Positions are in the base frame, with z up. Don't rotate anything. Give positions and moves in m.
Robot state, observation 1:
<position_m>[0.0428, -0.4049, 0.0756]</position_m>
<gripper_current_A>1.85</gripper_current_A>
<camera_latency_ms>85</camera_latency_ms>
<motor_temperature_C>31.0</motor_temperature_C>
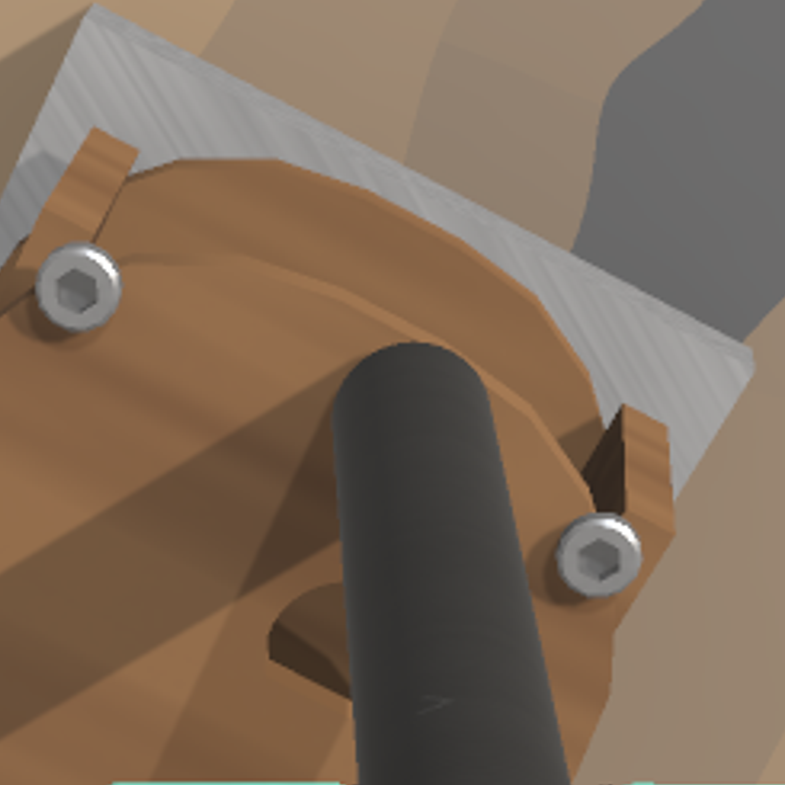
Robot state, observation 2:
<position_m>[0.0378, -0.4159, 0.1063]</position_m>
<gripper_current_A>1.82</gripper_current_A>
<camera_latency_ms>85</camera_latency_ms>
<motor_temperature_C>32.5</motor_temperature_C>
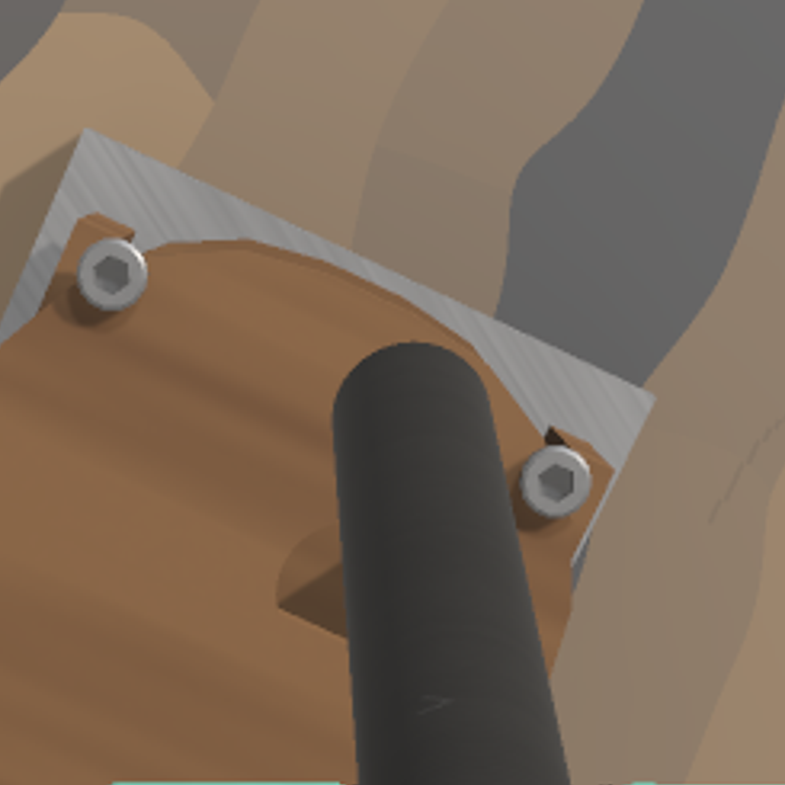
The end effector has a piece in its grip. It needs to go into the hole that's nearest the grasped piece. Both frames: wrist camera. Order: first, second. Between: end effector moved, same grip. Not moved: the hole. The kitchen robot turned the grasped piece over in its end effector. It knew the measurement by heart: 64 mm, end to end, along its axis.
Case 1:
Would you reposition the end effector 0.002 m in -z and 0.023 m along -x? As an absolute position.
[0.0148, -0.4159, 0.1043]
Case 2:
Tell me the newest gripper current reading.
1.82 A
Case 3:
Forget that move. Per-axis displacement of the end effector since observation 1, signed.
[-0.0050, -0.0110, 0.0307]
